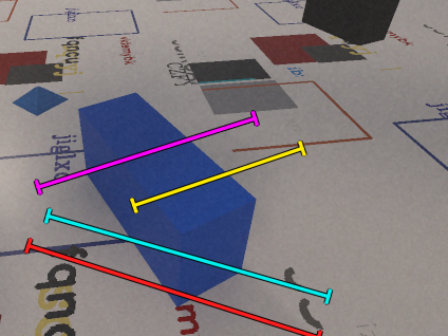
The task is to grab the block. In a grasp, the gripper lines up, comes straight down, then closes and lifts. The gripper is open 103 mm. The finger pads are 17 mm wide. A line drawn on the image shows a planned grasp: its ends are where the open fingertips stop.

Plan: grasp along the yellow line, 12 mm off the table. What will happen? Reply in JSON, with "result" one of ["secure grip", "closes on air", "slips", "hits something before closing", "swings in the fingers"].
{"result": "hits something before closing"}
